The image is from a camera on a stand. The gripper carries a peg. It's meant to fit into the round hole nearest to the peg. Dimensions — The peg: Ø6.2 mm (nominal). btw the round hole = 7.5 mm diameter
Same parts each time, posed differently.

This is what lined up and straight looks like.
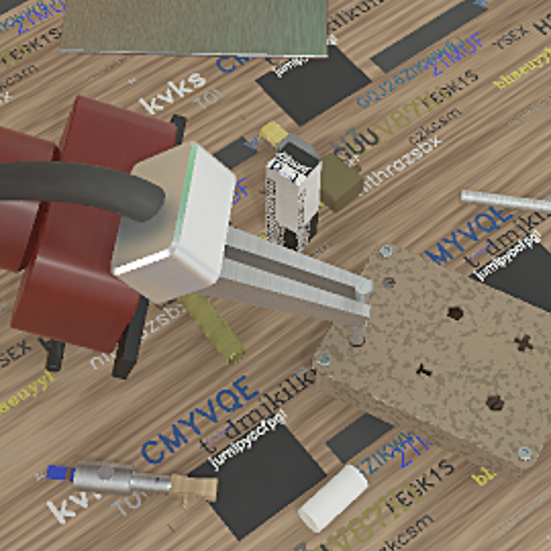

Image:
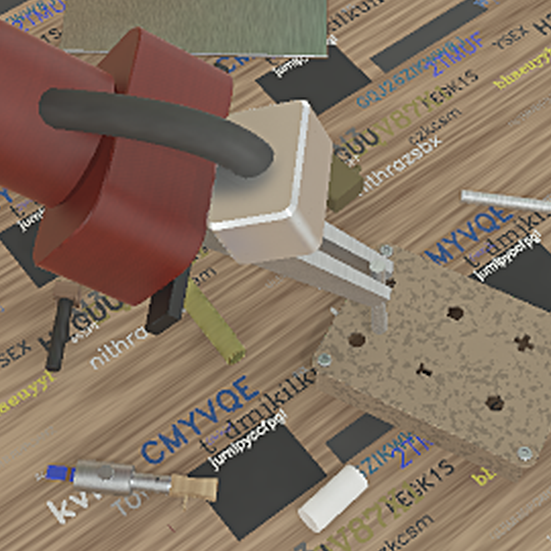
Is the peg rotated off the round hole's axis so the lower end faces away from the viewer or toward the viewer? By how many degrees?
4.9° toward
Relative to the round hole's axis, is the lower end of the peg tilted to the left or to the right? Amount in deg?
5.4° right
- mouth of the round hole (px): (356, 339)
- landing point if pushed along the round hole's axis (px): (377, 341)

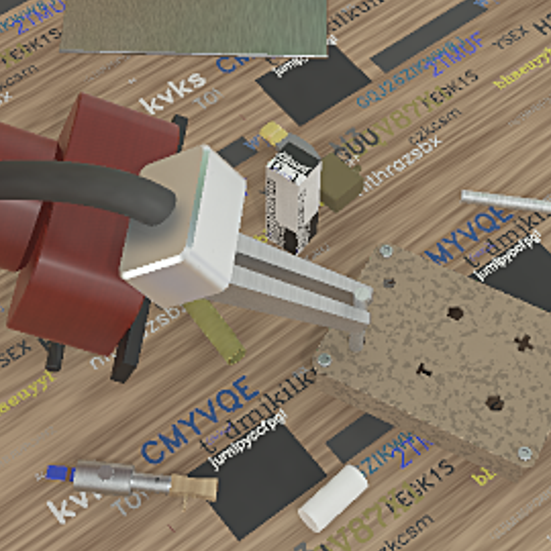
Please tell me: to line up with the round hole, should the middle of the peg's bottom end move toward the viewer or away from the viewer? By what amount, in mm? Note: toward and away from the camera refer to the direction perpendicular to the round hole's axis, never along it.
4.3 mm away
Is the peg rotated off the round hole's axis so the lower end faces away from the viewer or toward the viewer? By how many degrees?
0.0°
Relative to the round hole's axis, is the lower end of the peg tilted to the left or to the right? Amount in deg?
0.0°
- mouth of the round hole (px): (356, 339)
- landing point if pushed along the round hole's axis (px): (355, 348)
